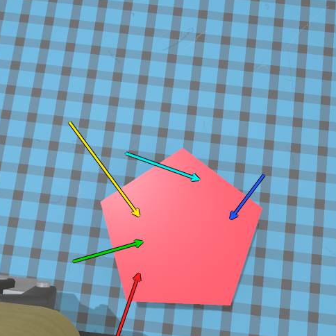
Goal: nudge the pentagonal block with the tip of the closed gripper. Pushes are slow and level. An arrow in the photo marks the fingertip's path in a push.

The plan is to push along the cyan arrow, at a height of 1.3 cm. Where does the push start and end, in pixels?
From (126, 153) to (198, 179)

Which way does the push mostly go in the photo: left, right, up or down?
right

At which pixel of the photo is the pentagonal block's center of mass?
(178, 232)

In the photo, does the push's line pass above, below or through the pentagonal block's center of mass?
Above it

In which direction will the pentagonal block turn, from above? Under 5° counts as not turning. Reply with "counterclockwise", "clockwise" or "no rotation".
clockwise
